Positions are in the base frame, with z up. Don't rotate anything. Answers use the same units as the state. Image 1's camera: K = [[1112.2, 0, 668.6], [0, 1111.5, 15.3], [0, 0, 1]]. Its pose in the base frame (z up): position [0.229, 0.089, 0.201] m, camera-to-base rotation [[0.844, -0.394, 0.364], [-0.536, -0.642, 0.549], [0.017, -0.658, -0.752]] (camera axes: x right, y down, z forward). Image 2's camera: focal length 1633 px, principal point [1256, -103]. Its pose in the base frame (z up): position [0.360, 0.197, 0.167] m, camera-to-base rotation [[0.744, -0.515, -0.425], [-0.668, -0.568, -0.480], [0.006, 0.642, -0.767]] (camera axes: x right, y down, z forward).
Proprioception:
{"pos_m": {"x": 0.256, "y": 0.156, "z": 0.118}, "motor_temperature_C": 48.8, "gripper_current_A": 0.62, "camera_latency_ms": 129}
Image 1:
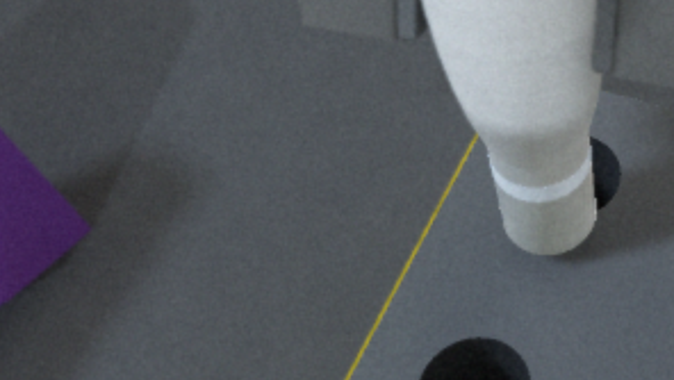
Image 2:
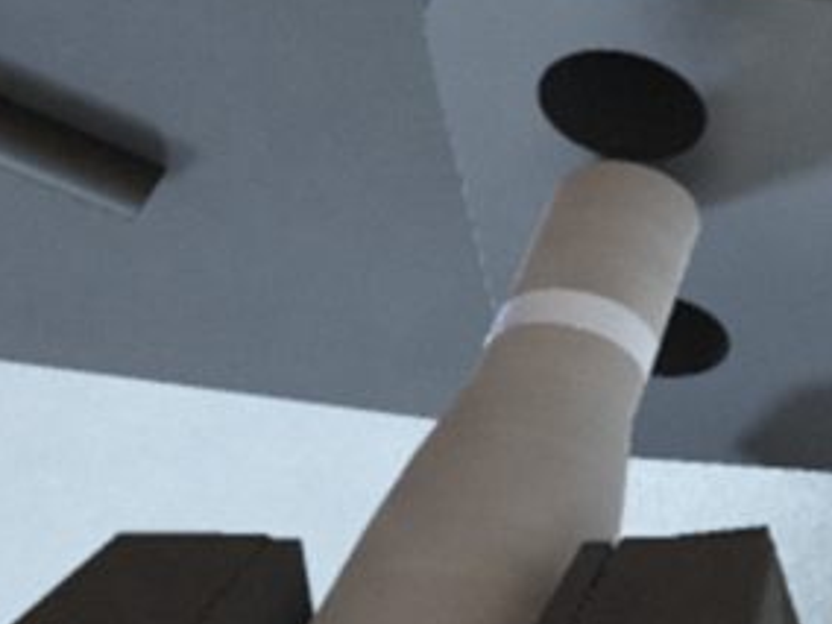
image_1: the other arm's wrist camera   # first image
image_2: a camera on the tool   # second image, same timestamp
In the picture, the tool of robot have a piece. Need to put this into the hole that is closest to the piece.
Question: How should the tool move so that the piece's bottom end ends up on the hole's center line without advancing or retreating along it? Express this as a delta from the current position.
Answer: {"x": 0.006, "y": 0.006, "z": 0.000}

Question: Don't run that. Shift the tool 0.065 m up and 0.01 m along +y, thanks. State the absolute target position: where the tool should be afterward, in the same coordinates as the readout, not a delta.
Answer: {"x": 0.256, "y": 0.166, "z": 0.183}
